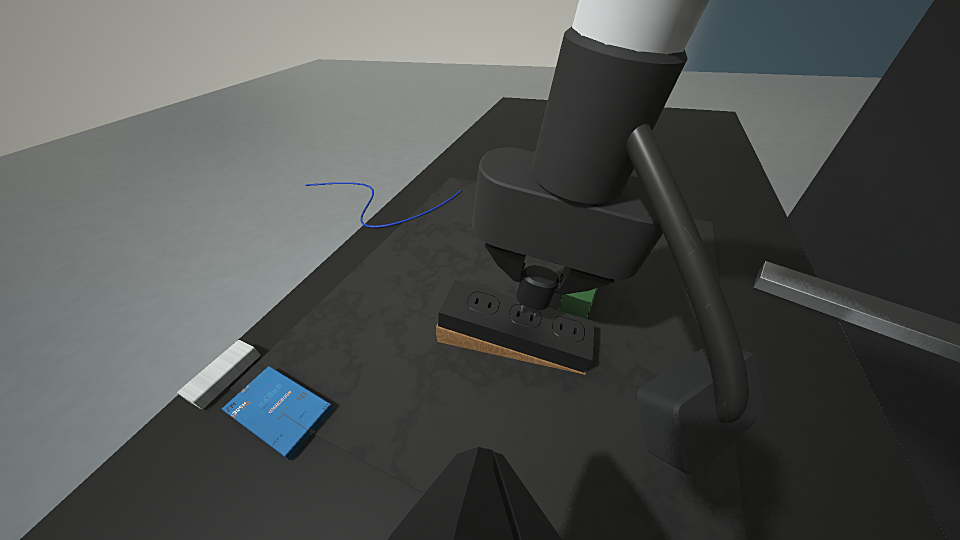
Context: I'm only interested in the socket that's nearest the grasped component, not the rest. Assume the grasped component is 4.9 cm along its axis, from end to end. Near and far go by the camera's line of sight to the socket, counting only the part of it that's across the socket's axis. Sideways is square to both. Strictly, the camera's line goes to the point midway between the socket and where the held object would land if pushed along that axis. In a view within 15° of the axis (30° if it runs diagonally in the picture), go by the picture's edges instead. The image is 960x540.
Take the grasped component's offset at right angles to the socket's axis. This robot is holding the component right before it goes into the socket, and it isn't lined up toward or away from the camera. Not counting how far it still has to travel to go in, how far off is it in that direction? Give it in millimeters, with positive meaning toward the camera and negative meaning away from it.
-3.1 mm
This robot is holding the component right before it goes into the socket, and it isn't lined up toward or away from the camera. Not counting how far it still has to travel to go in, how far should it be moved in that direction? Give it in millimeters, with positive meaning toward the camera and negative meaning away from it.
+3.1 mm
